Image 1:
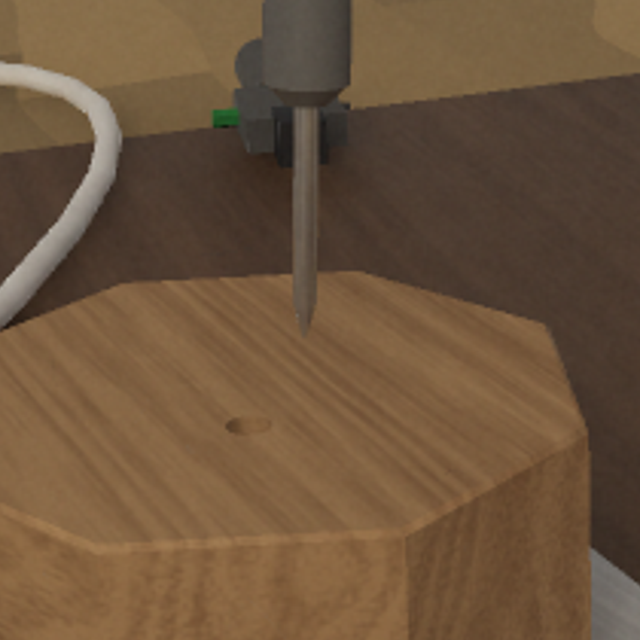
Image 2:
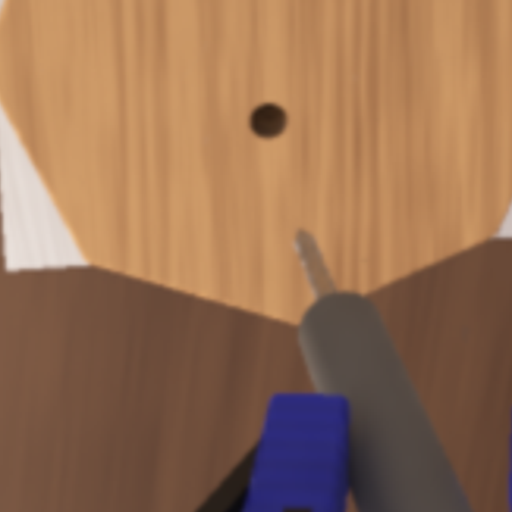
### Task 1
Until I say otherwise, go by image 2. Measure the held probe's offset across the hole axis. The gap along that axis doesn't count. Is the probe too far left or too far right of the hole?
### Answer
right
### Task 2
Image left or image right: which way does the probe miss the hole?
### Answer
Image right
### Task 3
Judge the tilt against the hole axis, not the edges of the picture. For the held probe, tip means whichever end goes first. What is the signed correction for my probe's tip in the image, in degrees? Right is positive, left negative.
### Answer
4.1°
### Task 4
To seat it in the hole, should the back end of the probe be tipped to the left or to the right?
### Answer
left
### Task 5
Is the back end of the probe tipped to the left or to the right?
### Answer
right
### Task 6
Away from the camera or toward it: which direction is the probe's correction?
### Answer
Toward the camera.
